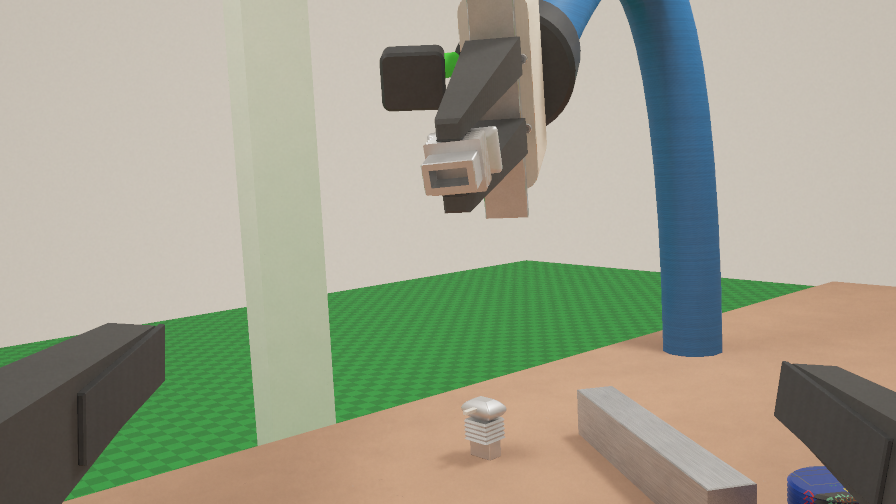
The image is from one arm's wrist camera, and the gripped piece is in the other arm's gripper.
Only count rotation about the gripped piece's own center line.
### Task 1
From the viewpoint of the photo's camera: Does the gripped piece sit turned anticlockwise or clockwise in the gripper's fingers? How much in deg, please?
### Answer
anticlockwise, 3 degrees
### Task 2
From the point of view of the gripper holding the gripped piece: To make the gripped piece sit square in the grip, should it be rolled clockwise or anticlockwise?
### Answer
anticlockwise
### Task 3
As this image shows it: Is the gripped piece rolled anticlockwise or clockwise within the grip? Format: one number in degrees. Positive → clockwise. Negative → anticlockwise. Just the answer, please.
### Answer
-3
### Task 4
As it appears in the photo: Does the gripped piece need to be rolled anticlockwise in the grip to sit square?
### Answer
no
